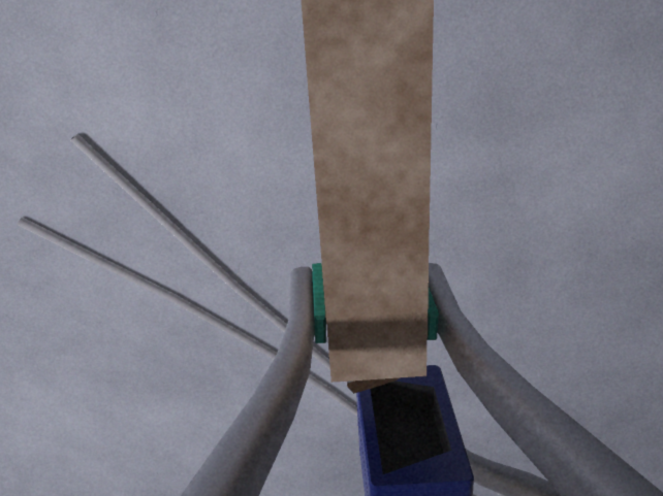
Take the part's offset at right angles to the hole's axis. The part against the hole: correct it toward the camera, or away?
toward the camera
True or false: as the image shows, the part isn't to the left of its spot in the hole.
False
